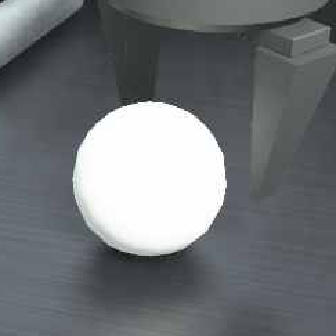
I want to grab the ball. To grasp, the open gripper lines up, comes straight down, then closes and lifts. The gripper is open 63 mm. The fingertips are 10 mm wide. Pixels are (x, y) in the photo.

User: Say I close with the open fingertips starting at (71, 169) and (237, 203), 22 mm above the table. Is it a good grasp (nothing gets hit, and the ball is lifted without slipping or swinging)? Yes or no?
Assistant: Yes
